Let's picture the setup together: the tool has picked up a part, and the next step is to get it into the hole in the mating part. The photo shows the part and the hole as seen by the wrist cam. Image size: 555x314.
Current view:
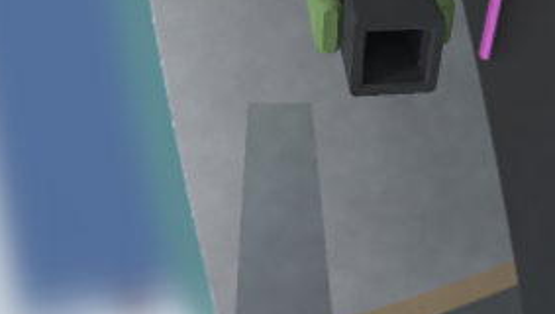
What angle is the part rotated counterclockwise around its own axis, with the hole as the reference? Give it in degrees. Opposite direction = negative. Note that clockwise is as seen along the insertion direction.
0
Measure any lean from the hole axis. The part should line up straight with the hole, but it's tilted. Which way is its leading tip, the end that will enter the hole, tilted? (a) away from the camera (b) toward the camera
a
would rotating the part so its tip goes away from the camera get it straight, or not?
no
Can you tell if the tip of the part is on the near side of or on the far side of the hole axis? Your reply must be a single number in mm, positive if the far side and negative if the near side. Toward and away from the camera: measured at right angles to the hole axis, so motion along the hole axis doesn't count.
6
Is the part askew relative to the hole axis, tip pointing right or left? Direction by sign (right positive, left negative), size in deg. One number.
1
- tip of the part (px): [280, 128]
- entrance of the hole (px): [397, 59]
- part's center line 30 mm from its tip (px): [282, 258]
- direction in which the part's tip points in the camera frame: [-0.04, -0.37, 0.93]
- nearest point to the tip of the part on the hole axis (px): [403, 76]
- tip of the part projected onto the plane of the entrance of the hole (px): [278, 110]
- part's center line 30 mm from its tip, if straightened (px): [293, 281]
